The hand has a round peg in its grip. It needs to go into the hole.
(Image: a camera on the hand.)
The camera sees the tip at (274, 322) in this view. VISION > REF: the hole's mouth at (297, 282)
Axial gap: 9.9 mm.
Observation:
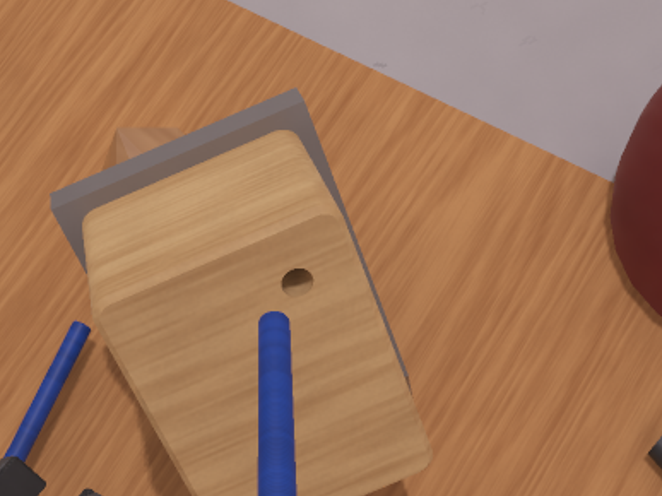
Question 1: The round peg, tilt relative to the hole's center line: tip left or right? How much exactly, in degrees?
right, 11.2°
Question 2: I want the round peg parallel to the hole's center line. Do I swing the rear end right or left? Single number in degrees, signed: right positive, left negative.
11.2
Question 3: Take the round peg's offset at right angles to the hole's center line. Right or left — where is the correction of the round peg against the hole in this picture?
Right
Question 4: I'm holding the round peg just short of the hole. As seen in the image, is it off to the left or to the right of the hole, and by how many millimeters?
To the left, 5.3 mm
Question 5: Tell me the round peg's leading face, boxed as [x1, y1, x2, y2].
[258, 309, 290, 335]
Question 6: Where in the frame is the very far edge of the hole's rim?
(302, 295)
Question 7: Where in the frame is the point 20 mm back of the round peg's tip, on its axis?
(275, 415)
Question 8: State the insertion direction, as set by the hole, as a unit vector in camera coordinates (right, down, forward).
[-0.19, -0.49, 0.85]
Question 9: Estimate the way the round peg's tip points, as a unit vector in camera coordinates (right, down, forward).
[0.00, -0.55, 0.84]
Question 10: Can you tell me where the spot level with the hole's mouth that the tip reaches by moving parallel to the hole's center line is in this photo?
(260, 287)
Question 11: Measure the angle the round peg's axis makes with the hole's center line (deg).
11.3°
